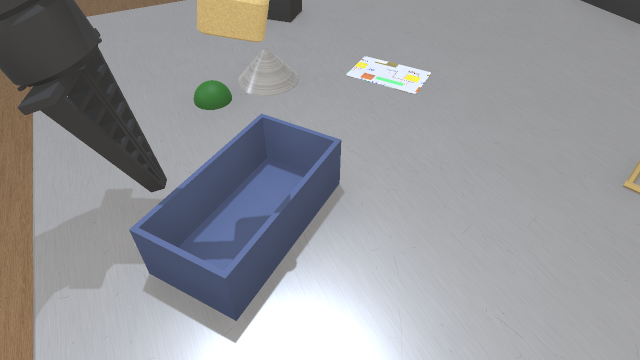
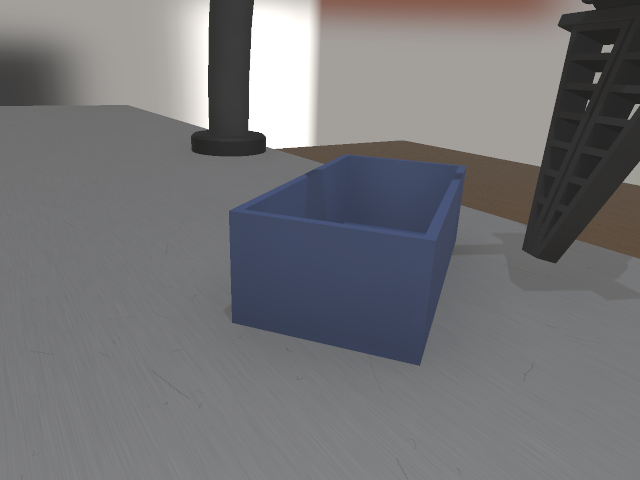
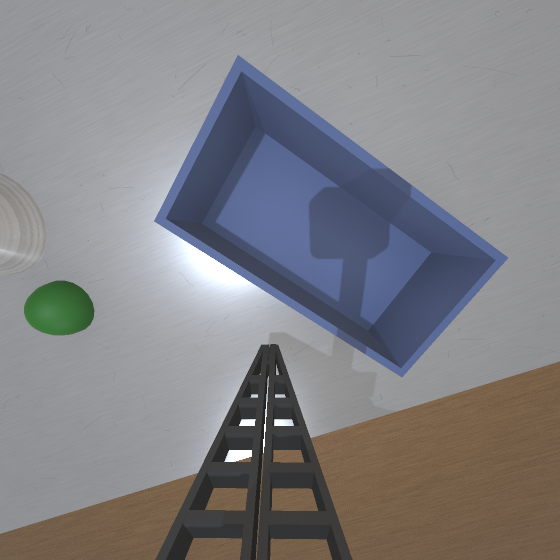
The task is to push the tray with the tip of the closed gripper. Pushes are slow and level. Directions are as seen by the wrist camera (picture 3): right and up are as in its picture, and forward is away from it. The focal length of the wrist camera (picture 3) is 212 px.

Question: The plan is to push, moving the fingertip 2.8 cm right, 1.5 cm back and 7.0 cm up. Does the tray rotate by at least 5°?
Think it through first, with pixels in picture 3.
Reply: The push goes from [270, 350] to [315, 242].
In picture 3, it goes mostly up.
The center of mass is at [321, 238].
The push's line passes through the center of mass.
Pushing up, through the center of mass, slides it with almost no turn.
Answer: No.

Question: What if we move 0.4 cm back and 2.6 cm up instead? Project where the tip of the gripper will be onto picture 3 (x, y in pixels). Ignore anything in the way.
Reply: [269, 313]

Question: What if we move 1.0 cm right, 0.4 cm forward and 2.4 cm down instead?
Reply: [284, 382]

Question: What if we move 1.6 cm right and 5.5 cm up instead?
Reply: [294, 267]

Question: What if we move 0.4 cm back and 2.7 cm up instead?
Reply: [269, 310]

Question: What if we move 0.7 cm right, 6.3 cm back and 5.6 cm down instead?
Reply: [280, 558]

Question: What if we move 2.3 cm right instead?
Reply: [304, 350]
